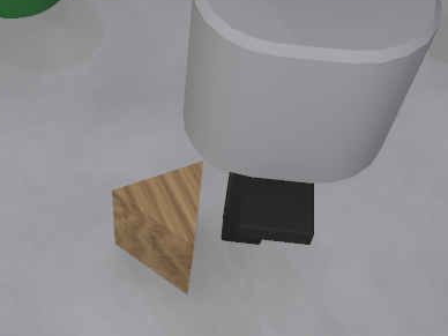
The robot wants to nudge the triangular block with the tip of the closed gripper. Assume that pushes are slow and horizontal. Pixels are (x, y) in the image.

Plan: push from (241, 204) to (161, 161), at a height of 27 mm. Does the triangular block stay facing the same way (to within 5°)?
No.

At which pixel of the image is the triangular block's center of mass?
(167, 226)
